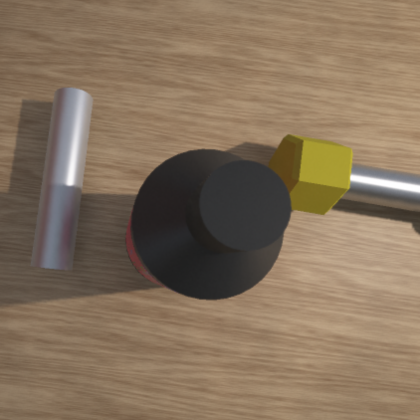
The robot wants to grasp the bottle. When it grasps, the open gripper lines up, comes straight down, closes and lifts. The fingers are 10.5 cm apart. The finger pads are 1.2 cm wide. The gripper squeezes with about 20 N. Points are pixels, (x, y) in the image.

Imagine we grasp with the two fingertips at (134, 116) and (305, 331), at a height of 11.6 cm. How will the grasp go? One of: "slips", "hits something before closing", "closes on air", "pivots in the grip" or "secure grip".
secure grip
